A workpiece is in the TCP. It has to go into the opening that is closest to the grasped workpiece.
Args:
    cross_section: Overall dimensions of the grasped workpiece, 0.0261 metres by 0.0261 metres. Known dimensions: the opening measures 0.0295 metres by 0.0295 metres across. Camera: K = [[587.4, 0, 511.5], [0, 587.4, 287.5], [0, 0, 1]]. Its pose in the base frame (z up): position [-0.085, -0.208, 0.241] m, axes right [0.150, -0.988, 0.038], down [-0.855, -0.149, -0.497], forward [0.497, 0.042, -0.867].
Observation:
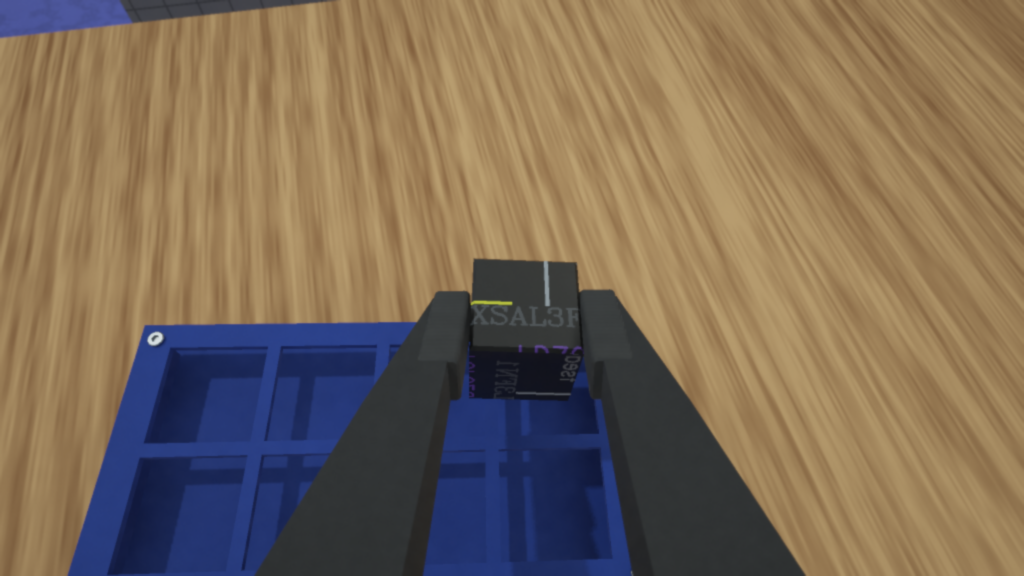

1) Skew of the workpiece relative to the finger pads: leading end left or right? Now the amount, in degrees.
5 degrees left
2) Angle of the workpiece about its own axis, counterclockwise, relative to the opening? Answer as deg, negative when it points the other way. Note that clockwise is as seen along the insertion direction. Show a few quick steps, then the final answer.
Across its leading end, its midline runs from (473, 355) to (562, 358)
Matched to the opening, that would run from (473, 357) to (562, 356)
So it's rolled about 2° clockwise
=> -2
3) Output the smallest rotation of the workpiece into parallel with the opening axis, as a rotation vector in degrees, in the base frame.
[-1, -5, 0]
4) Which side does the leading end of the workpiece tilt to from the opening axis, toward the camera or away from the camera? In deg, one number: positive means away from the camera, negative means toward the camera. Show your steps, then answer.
Leading end at (518, 356)
20 mm back along its center line: (523, 318)
If it were straight, that would be at (521, 324)
The difference has a component of 6.2 px away from the camera
At about 3.63 px/mm, that's 6.2 / 3.63 = 1.7 mm
Its back end leans asin(1.7 / 20) = 5° that way, so its leading end points toward the camera
=> -5
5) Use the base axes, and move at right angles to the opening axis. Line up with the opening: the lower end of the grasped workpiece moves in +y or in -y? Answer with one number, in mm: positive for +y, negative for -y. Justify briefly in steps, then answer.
Move right ≈ 9.4 mm, along [-0.04, -1.00, 0.00]
Move away from the camera ≈ 0.4 mm, along [1.00, -0.04, 0.00]
y: 9.4 × -1.0 + 0.4 × -0.04 = -9.4 mm
=> -9.4
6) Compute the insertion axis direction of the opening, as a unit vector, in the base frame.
[0.00, 0.00, -1.00]
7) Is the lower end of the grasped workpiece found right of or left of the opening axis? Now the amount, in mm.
9.4 mm left
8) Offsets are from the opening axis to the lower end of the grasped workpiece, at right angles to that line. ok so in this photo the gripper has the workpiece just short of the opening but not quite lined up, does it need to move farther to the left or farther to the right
farther to the right
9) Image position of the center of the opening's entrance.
(545, 386)
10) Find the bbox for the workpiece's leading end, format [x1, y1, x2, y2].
[472, 317, 564, 399]
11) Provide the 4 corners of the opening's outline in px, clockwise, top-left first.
(496, 343), (589, 341), (599, 433), (498, 436)
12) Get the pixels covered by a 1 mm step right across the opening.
3.3
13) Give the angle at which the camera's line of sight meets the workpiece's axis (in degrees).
28
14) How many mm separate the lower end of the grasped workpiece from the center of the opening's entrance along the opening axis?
19.4 mm
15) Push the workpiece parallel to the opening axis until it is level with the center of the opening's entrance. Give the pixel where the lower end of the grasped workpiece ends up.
(515, 382)
